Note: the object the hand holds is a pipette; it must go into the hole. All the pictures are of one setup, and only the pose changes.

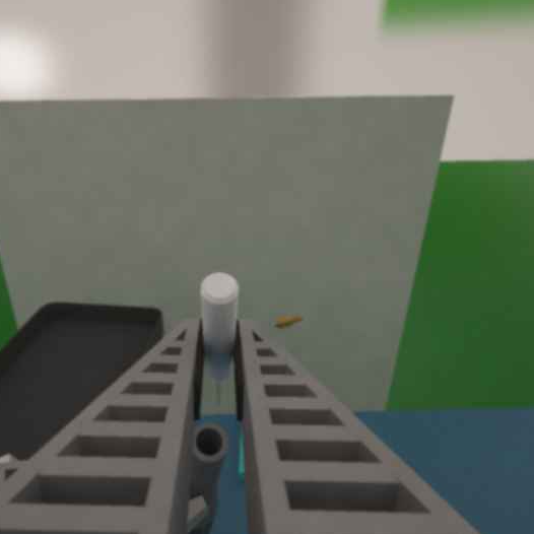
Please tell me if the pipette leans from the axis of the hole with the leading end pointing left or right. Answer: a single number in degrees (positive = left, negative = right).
-4

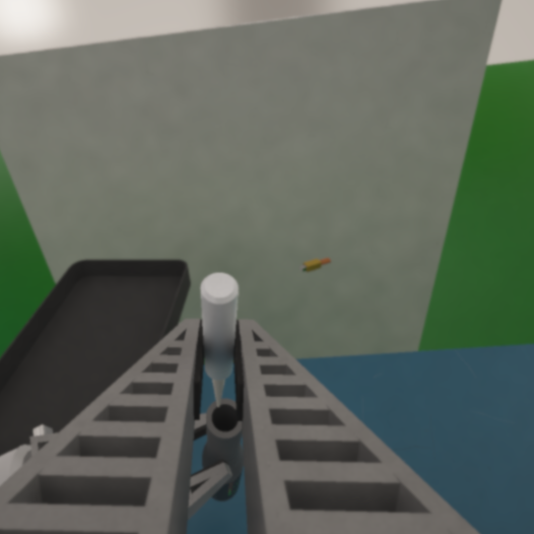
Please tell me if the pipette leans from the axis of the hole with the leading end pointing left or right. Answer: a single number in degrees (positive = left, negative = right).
0

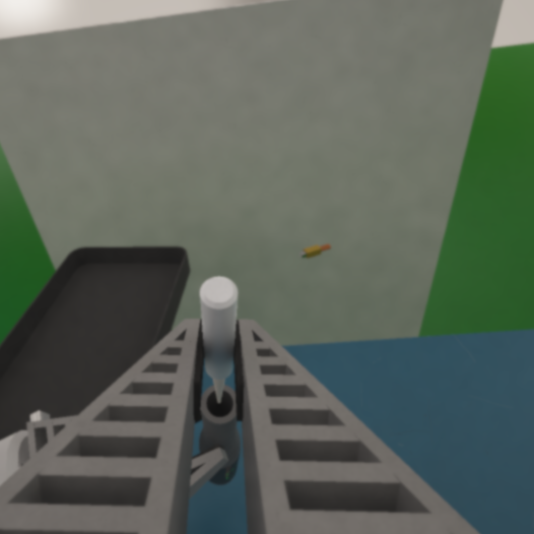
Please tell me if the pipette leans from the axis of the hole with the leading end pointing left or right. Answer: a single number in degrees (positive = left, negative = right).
0

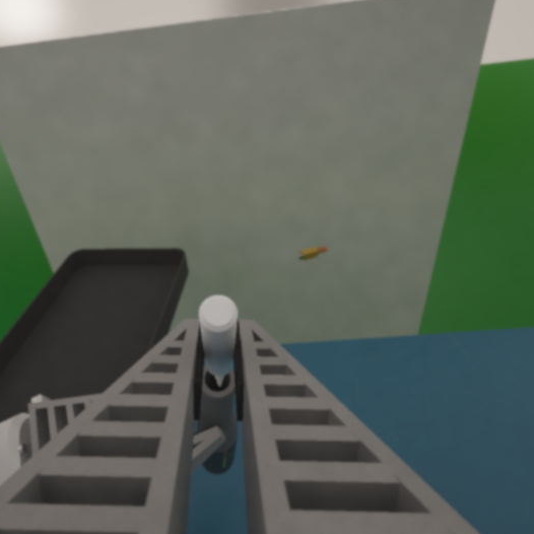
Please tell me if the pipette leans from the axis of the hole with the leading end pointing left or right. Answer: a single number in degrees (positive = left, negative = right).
-1

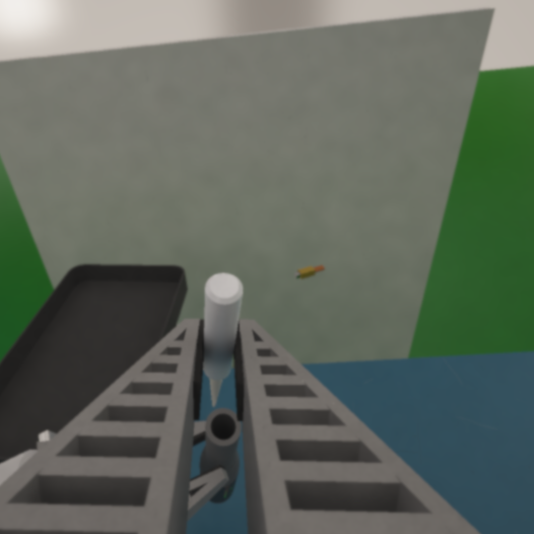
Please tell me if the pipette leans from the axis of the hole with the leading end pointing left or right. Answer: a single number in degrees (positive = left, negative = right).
+1

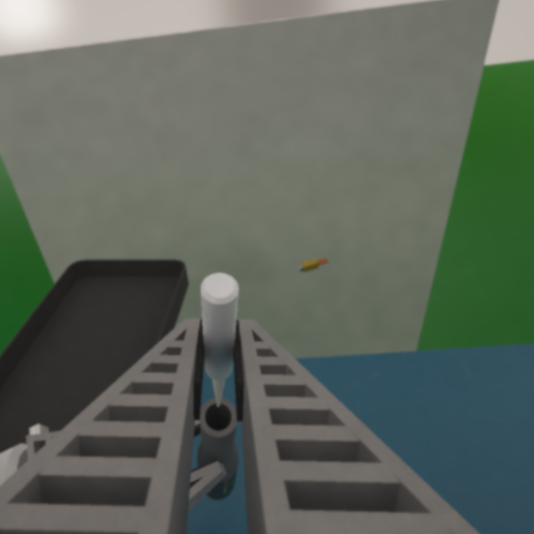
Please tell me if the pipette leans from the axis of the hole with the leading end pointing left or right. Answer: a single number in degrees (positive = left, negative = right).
0

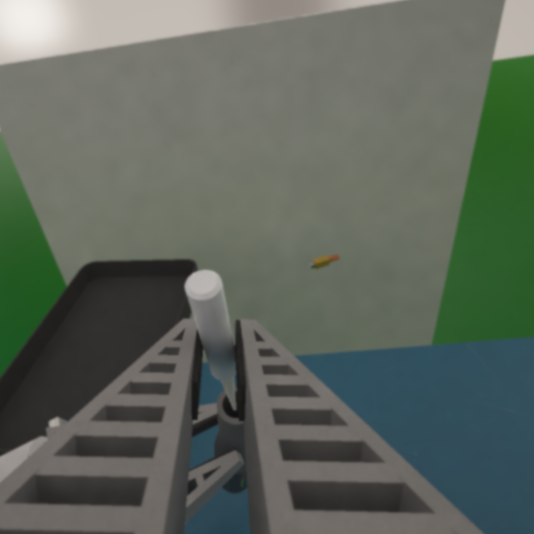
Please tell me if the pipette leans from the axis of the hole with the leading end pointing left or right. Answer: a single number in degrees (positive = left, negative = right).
-6
